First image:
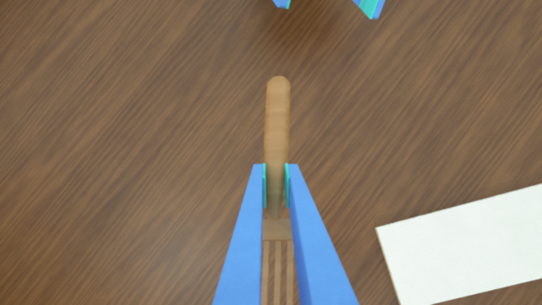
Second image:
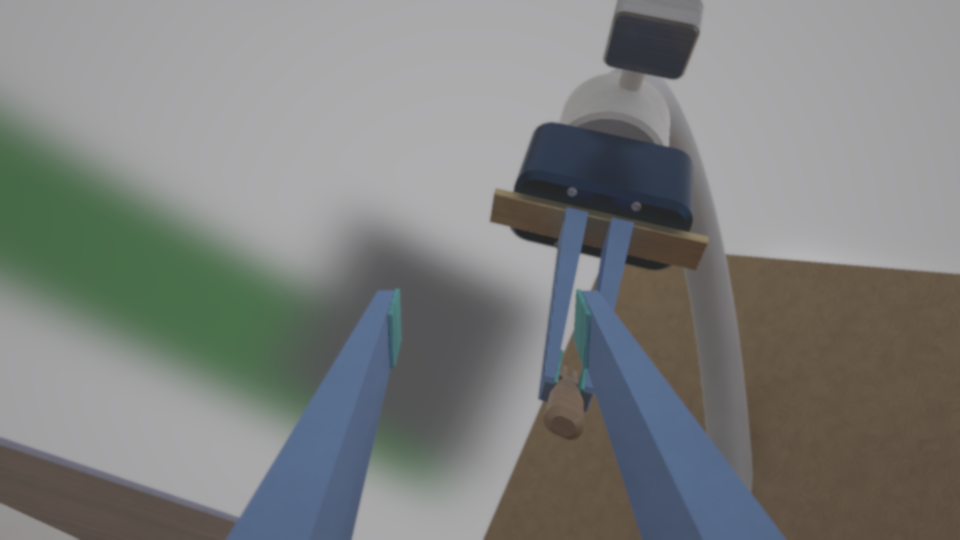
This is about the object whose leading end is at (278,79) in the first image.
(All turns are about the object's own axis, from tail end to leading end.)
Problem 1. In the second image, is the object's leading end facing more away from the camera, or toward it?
toward
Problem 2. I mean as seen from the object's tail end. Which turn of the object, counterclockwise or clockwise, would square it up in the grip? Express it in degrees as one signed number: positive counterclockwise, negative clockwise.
-11
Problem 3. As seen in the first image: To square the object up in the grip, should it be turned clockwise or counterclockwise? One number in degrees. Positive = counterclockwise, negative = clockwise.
-11
